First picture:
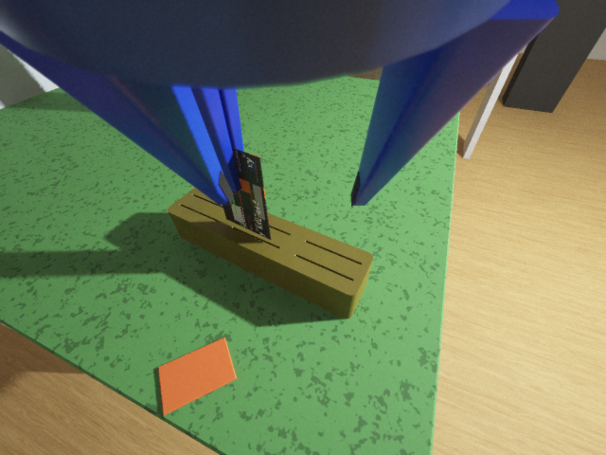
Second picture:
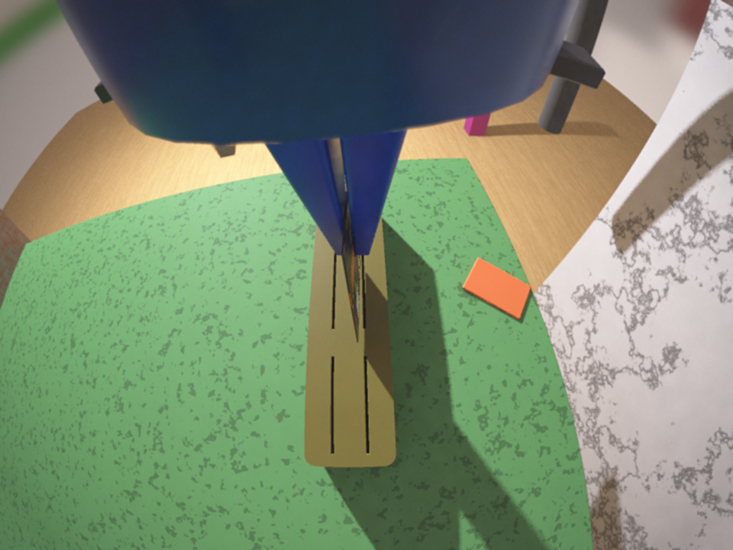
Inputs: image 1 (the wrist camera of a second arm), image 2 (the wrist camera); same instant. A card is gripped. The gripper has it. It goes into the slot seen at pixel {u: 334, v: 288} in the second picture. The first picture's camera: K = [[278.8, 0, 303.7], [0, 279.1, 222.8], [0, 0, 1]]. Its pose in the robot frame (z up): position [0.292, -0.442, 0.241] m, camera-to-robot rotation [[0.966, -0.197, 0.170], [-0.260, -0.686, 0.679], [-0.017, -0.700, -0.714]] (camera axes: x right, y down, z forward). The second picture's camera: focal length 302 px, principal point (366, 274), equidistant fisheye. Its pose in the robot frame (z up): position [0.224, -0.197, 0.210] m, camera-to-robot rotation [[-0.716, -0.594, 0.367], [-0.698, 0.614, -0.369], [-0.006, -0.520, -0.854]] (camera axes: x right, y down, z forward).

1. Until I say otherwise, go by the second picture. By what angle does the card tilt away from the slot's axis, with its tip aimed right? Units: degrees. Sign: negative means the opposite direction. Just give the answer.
1
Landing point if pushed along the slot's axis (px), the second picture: (359, 302)
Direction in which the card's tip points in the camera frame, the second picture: [0.03, 0.52, 0.85]
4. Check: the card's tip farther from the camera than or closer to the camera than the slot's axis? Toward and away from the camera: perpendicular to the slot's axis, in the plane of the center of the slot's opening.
Closer
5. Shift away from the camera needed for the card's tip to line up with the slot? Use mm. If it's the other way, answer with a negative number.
12.0
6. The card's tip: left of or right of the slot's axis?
Right
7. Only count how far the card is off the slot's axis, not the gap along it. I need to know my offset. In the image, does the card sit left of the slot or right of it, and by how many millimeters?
Right of it, 14.0 mm
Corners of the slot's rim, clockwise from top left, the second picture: (334, 253), (336, 253), (334, 328), (331, 328)
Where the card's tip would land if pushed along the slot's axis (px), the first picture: (248, 231)
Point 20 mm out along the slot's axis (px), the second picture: (330, 271)
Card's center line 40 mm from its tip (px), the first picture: (241, 196)
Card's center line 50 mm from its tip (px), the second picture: (353, 250)
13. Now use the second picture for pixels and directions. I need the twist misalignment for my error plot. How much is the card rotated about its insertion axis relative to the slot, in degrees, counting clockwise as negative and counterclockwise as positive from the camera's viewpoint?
-2°
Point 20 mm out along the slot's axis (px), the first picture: (263, 209)
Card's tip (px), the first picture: (247, 229)
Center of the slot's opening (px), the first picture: (266, 224)
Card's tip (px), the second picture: (358, 299)
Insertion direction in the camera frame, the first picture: [0.02, 0.70, 0.71]
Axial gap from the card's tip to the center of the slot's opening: 3.3 mm
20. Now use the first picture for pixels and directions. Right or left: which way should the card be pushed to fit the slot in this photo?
It should be pushed to the right.
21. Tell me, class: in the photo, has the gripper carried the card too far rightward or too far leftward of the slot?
It has carried it too far leftward.
